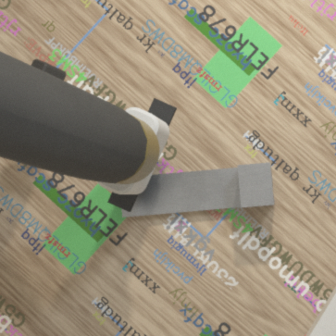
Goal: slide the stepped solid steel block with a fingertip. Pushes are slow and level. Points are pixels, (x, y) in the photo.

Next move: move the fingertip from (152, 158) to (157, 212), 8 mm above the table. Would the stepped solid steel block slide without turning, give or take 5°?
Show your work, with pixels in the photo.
In the photo, it goes mostly down.
The center of mass is at (222, 188).
The push's line passes left of the center of mass.
Pushing down, left of the center of mass, turns it counterclockwise.
Answer: No.
